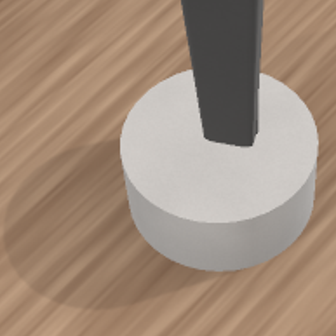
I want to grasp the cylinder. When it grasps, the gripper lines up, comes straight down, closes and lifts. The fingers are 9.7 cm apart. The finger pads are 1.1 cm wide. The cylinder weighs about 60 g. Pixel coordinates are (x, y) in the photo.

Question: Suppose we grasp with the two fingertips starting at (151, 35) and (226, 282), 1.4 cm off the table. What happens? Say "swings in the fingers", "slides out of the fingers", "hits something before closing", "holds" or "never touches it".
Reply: holds
